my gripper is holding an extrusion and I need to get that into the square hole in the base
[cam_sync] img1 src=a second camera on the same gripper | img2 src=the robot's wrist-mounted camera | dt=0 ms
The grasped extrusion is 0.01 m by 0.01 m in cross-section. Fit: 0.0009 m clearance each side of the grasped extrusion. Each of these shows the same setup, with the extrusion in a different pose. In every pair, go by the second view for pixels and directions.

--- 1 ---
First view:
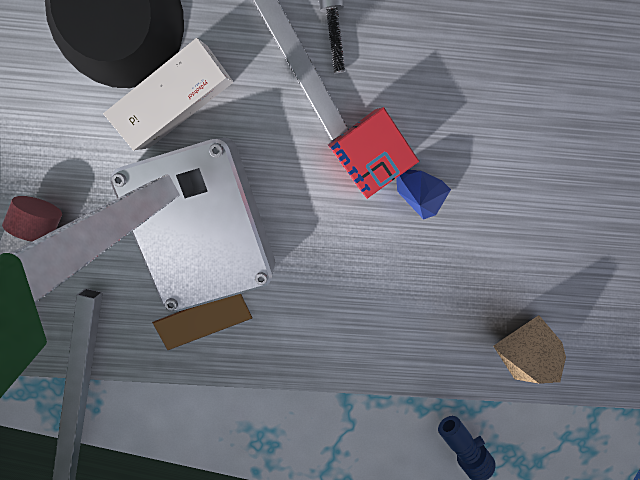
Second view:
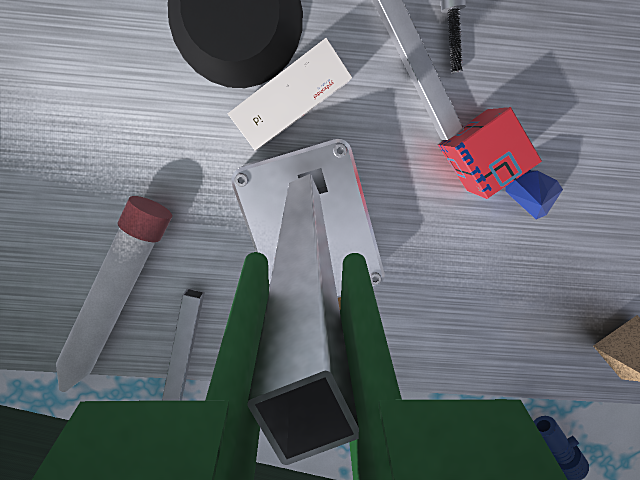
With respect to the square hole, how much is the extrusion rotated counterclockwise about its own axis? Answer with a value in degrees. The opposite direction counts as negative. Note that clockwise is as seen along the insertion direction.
7.0

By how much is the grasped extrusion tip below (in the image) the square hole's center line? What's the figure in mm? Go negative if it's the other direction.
-1.2

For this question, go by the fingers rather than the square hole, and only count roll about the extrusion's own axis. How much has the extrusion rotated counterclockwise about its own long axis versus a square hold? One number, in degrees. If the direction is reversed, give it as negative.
24.2

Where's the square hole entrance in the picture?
[312, 183]

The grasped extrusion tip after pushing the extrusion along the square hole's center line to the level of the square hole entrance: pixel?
[304, 180]

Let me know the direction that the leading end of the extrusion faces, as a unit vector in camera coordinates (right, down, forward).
[-0.04, -0.31, 0.95]

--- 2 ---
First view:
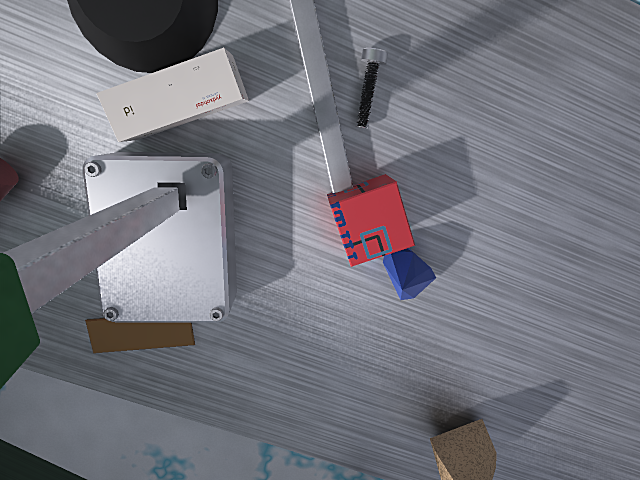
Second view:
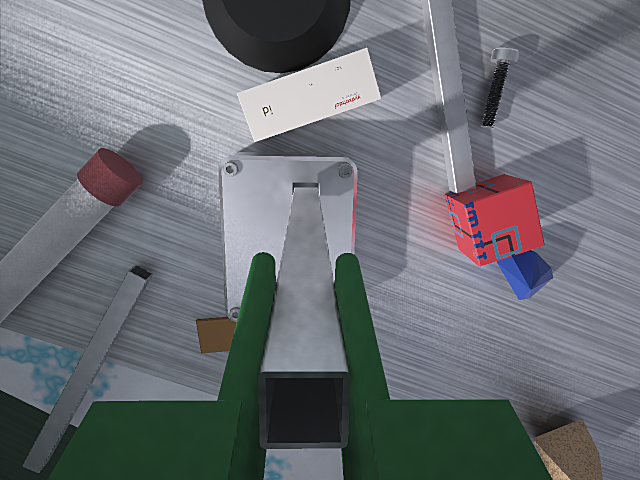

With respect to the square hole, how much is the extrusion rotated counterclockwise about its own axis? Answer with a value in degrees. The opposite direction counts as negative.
0.0

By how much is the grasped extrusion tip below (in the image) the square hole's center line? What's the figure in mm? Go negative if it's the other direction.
0.0

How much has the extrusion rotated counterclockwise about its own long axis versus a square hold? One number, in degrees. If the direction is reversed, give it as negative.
0.0

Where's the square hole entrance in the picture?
[306, 196]

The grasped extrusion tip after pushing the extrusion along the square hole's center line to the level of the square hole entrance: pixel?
[306, 196]

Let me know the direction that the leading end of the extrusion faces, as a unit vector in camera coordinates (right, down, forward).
[-0.03, -0.27, 0.96]
